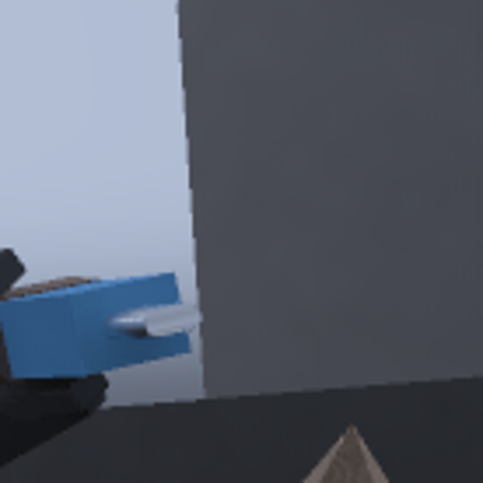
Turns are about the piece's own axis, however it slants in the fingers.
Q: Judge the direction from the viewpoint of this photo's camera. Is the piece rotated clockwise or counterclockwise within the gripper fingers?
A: Clockwise

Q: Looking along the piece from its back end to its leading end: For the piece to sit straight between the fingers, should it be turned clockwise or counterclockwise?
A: Clockwise

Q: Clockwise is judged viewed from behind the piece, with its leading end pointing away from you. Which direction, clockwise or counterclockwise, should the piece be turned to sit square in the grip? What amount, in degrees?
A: Clockwise, 27°

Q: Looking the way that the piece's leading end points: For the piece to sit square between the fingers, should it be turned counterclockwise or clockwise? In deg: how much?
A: Clockwise, 27°
